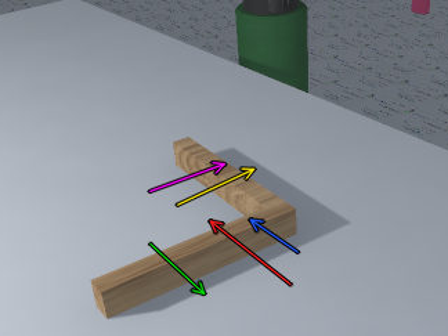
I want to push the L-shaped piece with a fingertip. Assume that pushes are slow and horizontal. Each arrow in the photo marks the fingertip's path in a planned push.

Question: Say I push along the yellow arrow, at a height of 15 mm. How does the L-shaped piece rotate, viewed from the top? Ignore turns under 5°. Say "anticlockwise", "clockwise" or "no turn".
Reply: clockwise
